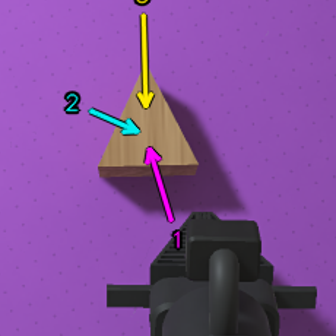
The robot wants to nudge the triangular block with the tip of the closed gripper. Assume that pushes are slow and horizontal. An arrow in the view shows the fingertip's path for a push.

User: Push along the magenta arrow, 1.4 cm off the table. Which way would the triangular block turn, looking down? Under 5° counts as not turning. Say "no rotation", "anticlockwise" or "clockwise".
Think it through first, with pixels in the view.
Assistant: The push goes from [171, 220] to [149, 149].
In the view, it goes mostly up.
The center of mass is at [146, 137].
The push's line passes through the center of mass.
Pushing up, through the center of mass, slides it with almost no turn.
Answer: no rotation
